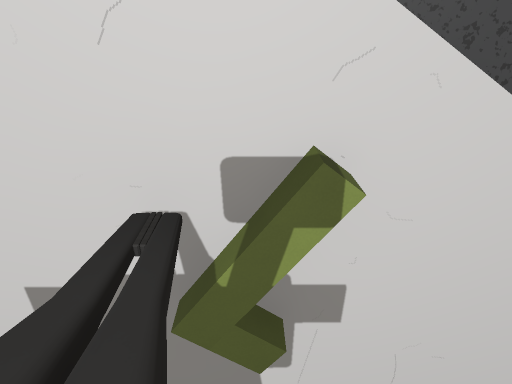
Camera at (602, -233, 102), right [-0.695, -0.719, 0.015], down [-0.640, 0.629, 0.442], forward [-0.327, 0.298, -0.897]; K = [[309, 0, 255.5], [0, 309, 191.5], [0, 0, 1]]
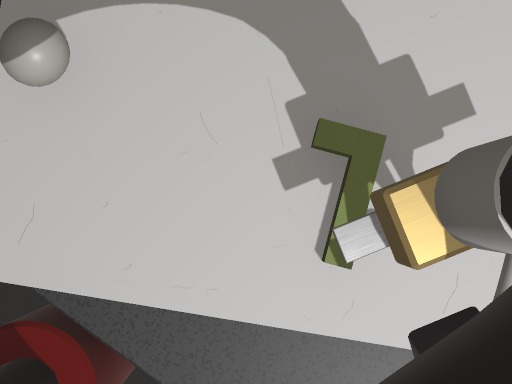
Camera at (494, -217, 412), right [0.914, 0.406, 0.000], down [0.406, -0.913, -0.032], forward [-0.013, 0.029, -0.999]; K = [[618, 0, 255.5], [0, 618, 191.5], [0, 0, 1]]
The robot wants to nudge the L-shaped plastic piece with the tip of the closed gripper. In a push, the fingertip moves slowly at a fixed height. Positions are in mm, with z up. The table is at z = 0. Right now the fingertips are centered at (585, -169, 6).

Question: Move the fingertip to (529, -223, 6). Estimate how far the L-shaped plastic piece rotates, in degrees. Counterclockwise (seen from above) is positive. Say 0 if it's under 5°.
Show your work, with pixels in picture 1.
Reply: The push goes from (157, 216) to (370, 221).
In picture 1, it goes mostly right.
The center of mass is at (254, 276).
The push's line passes above the center of mass.
Pushing right, above the center of mass, turns it clockwise.
Answer: -33
